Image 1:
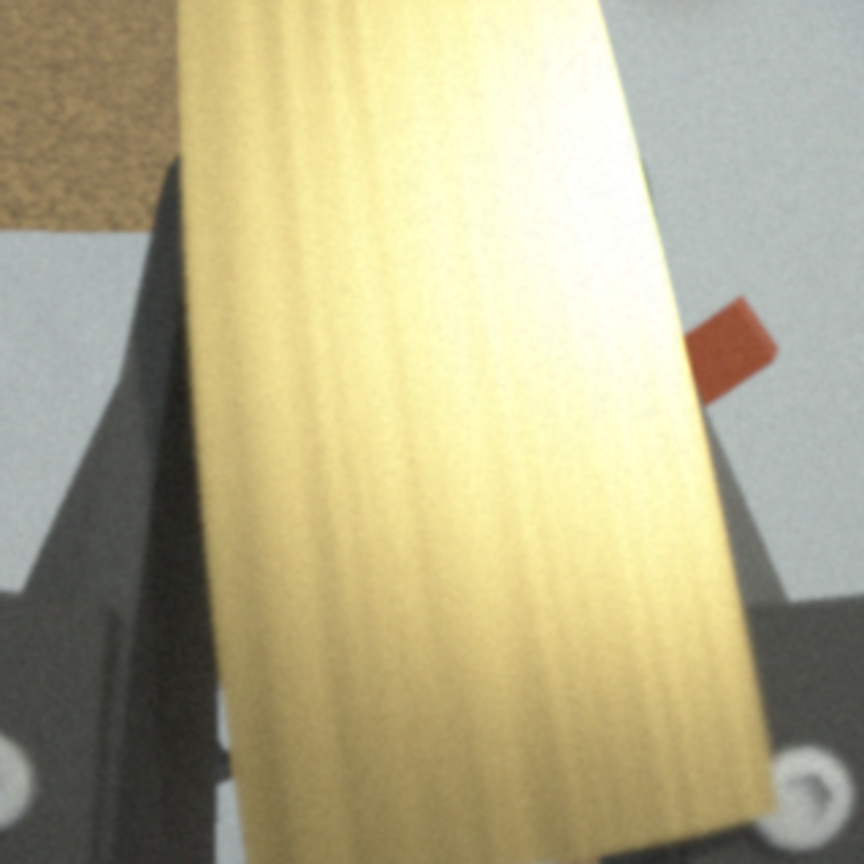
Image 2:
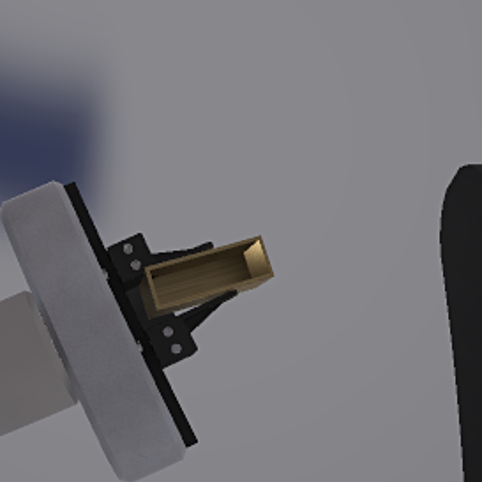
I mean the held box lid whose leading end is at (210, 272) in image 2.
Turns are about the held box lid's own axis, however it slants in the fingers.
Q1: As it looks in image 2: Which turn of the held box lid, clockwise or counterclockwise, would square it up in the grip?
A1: Counterclockwise

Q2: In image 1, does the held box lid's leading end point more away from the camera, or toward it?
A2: Away

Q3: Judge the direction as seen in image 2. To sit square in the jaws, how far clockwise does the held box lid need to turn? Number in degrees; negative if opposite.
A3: -8
